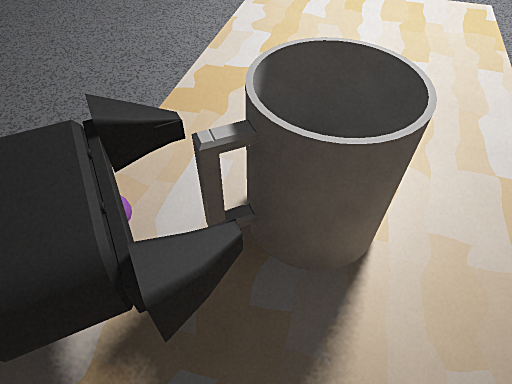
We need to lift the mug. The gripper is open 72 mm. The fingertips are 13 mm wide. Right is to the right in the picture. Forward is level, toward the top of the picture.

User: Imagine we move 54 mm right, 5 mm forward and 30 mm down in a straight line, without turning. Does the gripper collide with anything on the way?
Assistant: Yes
